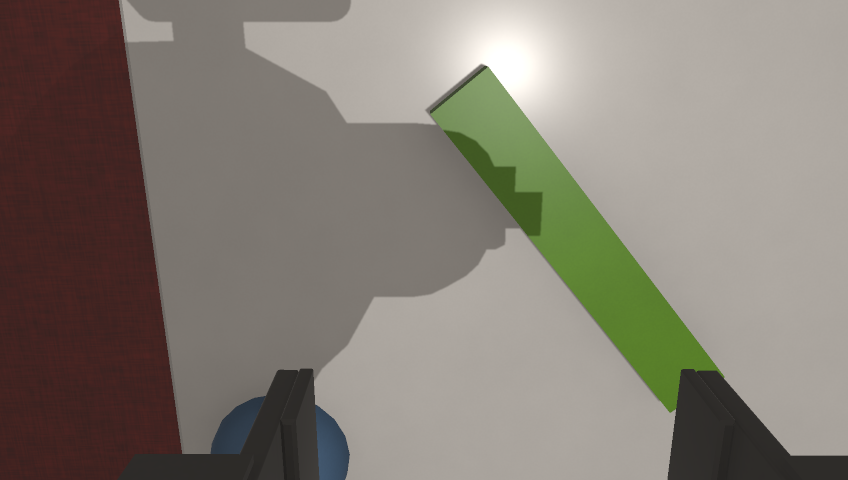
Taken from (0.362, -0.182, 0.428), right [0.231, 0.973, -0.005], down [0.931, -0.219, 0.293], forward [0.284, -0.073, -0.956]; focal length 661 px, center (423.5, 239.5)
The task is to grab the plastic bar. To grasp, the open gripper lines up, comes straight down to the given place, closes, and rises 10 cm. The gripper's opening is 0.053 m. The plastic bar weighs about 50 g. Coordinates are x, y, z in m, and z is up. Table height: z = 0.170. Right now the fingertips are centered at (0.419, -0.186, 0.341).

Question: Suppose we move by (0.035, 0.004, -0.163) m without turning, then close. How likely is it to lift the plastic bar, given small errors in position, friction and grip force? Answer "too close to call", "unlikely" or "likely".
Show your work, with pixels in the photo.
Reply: Open fingertips: (414, 272) and (547, 272)
Their height above the table: 0.009 m
Way in: a finger hits the plastic bar at (554, 249).
Answer: unlikely

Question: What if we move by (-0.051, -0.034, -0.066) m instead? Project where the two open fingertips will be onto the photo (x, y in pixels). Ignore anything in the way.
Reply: (157, 108) and (390, 107)

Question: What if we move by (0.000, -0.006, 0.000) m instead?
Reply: (276, 442) and (628, 443)

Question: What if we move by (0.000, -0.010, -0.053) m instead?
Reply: (312, 309) and (545, 309)
